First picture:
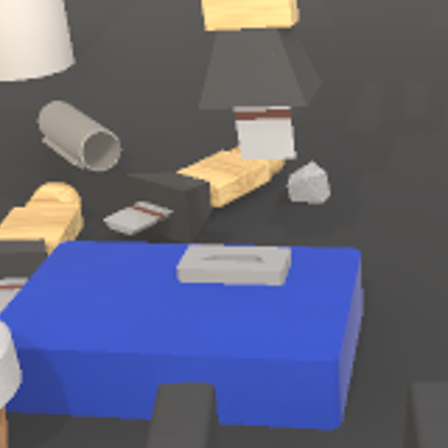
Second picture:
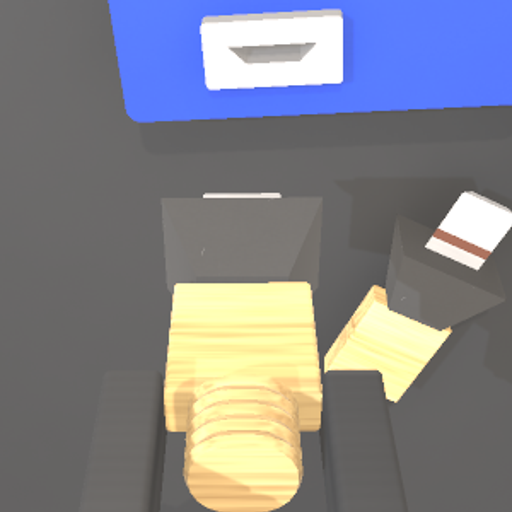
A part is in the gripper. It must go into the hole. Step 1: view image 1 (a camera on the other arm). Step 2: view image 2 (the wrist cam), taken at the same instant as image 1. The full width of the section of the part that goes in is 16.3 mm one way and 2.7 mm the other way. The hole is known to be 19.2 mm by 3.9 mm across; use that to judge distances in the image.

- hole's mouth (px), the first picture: (234, 257)
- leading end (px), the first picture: (269, 157)
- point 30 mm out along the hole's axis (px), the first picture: (224, 156)
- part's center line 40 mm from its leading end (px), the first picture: (251, 15)
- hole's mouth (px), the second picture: (272, 53)
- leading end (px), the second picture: (242, 198)
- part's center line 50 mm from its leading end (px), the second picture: (242, 344)
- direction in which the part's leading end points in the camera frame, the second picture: [0.00, -0.60, 0.80]
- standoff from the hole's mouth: 20.8 mm
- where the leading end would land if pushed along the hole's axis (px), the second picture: (246, 154)
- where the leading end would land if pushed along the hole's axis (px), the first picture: (274, 222)
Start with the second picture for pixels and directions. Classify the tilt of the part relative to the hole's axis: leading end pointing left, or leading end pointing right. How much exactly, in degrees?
left, 3 deg
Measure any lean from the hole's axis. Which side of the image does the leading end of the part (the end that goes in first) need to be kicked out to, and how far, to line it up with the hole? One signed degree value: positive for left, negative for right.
-3°
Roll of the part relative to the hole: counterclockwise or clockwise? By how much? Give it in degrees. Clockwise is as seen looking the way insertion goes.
clockwise, 4 deg
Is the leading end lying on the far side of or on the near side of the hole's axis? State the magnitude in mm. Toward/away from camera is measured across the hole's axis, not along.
far side, 24.2 mm
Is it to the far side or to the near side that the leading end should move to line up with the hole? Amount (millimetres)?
near side, 24.2 mm
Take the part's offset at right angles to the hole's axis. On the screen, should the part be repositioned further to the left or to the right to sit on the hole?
It should be repositioned further to the right.
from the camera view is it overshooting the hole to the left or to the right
to the left
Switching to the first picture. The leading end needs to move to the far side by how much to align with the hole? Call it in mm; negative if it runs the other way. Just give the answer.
-21.0
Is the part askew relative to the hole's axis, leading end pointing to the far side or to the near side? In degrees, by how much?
near side, 1 deg
